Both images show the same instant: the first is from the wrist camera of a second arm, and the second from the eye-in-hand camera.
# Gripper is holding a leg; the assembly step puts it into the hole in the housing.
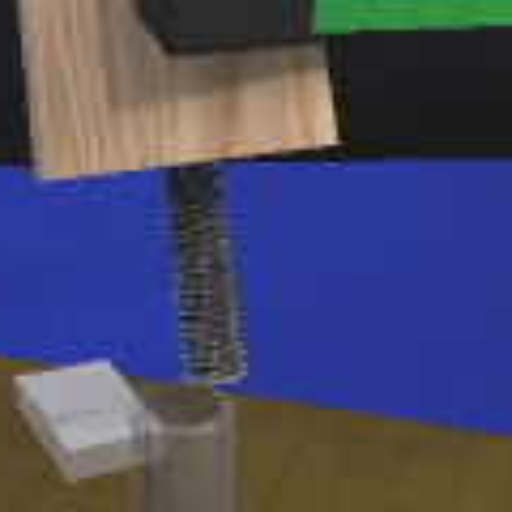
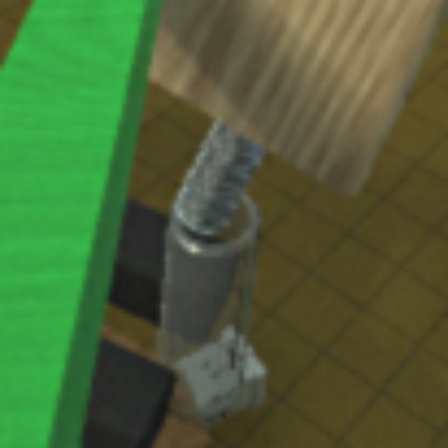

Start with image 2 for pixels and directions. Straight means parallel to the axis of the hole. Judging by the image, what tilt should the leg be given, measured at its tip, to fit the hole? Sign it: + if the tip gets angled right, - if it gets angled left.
18°

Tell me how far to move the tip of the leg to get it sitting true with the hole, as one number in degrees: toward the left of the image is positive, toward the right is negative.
-18°

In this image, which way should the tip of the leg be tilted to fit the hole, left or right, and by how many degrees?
Right, 18 degrees

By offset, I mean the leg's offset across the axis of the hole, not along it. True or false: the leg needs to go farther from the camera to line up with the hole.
True

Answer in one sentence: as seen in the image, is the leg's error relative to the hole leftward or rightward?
Its error is leftward.

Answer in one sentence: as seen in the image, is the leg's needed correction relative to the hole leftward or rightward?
Its needed correction is rightward.

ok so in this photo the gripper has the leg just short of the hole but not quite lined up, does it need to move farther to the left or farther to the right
farther to the right
